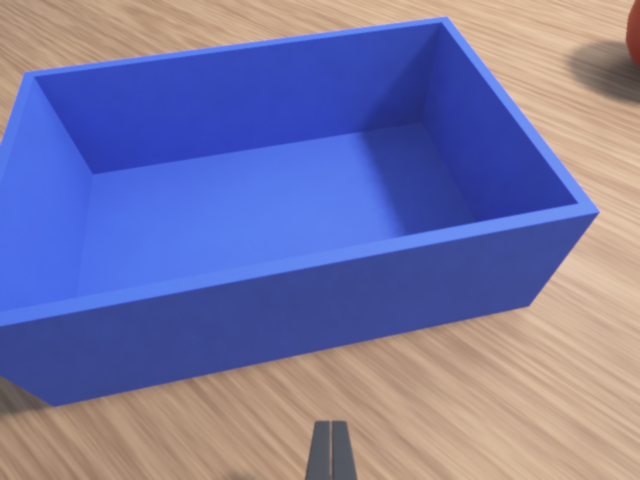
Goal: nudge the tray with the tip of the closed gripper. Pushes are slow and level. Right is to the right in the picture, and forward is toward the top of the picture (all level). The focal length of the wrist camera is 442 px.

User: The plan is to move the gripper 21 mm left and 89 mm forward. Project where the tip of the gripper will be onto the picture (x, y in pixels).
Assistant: (269, 172)

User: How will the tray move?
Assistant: It slides along with almost no turn.
